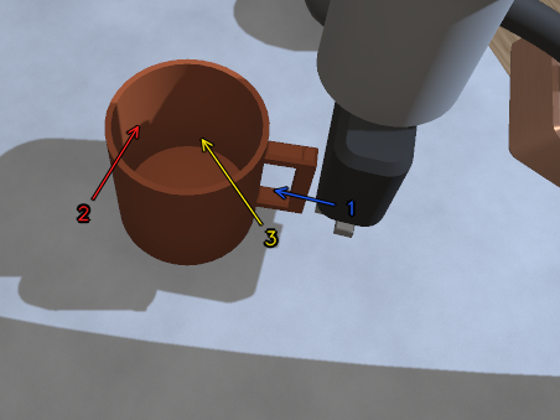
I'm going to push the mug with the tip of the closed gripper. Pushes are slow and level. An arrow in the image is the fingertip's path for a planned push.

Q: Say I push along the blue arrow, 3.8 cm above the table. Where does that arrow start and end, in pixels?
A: From [334, 204] to [275, 190]

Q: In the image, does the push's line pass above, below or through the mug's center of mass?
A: Through it

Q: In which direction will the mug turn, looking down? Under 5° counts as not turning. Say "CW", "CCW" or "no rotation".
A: no rotation
